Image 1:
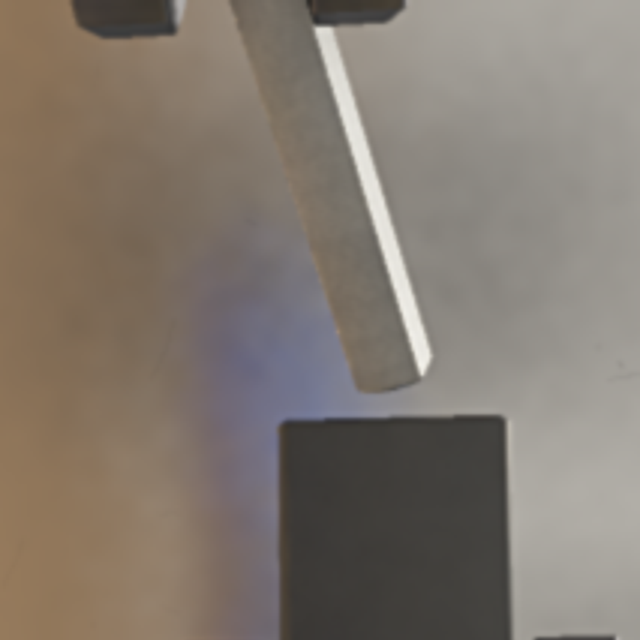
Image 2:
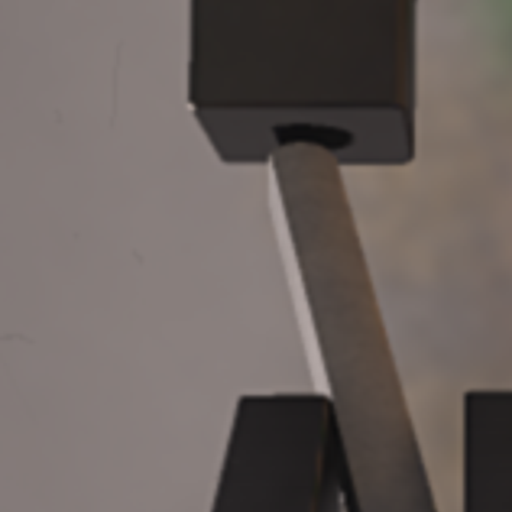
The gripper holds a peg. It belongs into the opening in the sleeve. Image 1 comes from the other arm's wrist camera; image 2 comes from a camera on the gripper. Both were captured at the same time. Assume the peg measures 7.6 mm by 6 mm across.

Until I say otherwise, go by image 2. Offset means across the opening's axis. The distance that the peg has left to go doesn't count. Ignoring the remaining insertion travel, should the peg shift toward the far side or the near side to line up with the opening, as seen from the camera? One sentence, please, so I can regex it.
It should shift toward the far side.
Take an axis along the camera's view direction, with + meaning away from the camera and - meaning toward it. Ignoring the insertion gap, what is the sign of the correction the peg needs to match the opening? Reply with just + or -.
+
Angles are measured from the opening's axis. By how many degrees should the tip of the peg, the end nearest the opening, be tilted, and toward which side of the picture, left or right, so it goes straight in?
12° to the right
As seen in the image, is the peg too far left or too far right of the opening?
Too far left
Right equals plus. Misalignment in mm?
-1.0 mm
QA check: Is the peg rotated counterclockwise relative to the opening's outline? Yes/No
No
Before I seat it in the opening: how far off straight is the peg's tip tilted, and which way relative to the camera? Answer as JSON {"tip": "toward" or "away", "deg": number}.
{"tip": "away", "deg": 31}
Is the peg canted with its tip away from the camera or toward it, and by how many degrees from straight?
Tip away from the camera, 31°
